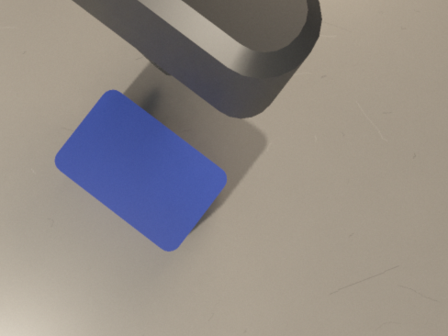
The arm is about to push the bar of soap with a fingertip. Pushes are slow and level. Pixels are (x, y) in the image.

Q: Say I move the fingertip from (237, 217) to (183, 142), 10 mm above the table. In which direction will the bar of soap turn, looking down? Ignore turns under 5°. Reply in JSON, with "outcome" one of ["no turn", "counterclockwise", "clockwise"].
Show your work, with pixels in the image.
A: In the image, it goes mostly up.
The center of mass is at (144, 170).
The push's line passes right of the center of mass.
Pushing up, right of the center of mass, turns it counterclockwise.
Answer: {"outcome": "counterclockwise"}
